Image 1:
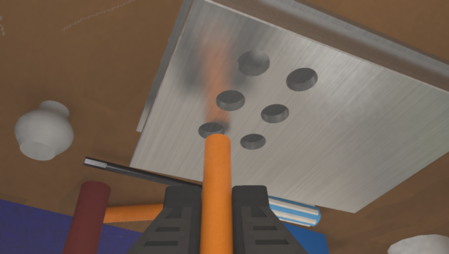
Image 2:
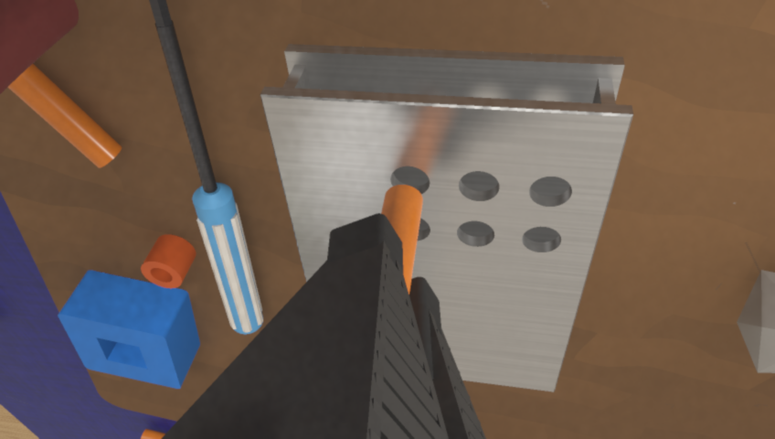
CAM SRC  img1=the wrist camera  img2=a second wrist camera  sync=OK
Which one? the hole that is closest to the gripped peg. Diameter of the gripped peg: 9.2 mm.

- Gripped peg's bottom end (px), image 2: [403, 199]
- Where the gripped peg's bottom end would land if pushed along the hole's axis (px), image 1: [217, 134]
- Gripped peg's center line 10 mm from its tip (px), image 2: [398, 228]
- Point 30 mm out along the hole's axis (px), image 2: [388, 278]
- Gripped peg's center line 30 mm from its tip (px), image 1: [216, 220]
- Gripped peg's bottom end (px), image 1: [217, 142]
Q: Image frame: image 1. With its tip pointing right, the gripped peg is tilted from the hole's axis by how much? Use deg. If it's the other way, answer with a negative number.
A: +1
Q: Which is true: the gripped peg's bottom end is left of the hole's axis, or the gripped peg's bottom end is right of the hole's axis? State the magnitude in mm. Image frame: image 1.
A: Right, 2 mm
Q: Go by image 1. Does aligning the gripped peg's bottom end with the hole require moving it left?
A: Yes
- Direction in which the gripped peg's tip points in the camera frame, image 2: [0.14, -0.69, 0.71]
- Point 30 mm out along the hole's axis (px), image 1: [211, 208]
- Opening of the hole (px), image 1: [211, 131]
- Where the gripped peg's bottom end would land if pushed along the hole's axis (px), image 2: [405, 189]
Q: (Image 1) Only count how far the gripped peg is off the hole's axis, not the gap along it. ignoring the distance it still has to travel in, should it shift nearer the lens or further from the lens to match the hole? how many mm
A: nearer the lens, 2 mm
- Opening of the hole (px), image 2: [410, 181]
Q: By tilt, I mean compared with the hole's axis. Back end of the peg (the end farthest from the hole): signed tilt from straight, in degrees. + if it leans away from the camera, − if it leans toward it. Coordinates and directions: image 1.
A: -3°
